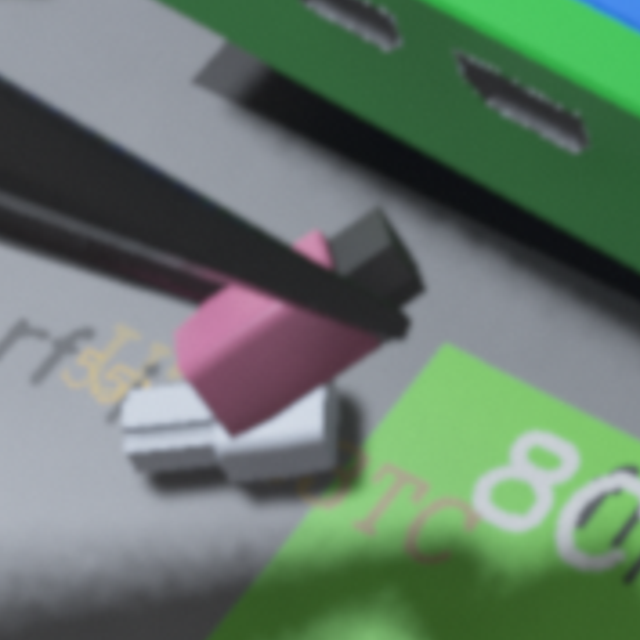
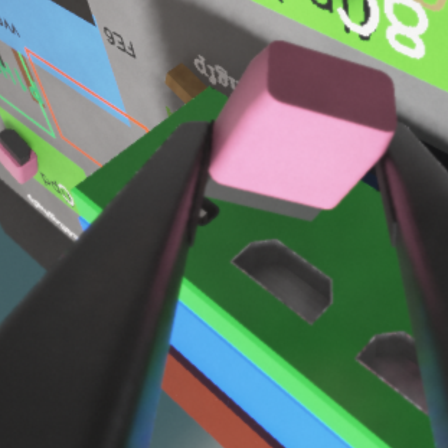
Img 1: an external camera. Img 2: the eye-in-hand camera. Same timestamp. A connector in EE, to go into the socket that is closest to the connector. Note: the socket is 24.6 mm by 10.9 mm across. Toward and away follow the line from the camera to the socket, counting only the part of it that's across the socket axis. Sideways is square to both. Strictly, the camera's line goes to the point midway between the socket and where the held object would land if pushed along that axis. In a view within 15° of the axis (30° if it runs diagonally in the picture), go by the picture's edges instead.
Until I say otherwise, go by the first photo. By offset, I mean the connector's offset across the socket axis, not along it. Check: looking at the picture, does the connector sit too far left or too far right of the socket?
Too far right

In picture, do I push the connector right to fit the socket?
No

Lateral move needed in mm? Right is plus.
-1.3 mm

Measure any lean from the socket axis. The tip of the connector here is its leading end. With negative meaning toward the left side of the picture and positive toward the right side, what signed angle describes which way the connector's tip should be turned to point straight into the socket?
-14°

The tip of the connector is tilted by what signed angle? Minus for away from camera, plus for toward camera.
+24°

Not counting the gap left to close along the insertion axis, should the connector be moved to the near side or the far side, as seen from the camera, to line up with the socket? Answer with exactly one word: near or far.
far
